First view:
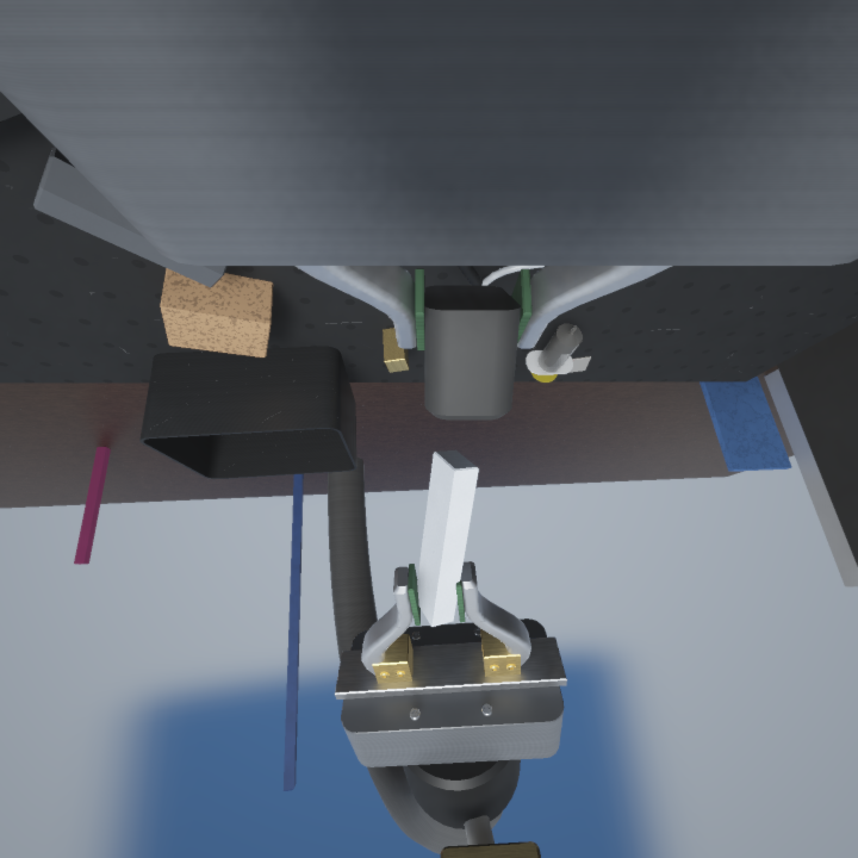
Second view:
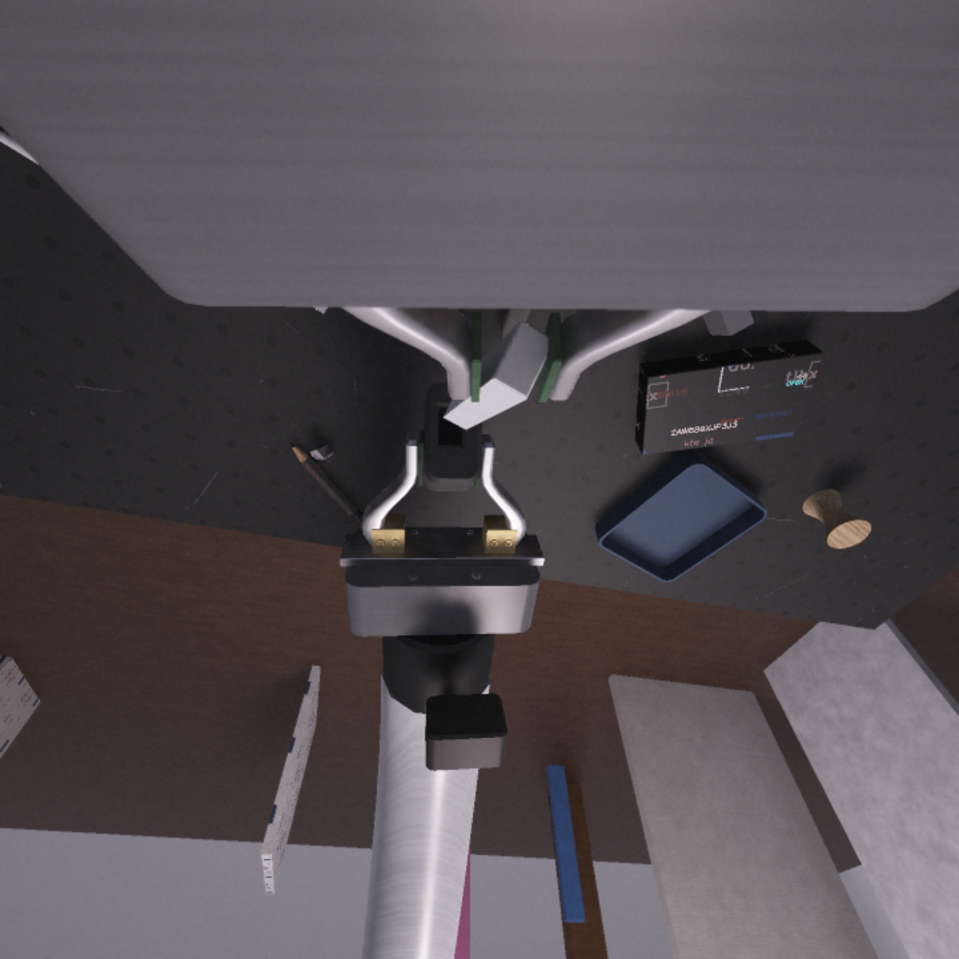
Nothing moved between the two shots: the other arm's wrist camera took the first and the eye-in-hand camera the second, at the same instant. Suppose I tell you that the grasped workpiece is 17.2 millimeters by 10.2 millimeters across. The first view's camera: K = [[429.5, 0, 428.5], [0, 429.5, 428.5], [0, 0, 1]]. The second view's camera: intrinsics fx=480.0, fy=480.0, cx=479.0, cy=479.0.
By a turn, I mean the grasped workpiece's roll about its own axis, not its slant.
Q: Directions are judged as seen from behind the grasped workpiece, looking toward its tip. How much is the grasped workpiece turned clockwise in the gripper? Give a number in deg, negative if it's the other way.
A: +27
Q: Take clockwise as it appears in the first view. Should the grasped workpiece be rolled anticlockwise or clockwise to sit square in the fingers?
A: clockwise
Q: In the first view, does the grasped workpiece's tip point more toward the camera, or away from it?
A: toward
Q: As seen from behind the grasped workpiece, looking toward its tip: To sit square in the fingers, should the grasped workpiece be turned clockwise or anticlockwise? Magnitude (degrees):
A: anticlockwise, 27°
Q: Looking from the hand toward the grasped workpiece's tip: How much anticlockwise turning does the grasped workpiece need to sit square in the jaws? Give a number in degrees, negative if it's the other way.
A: +27
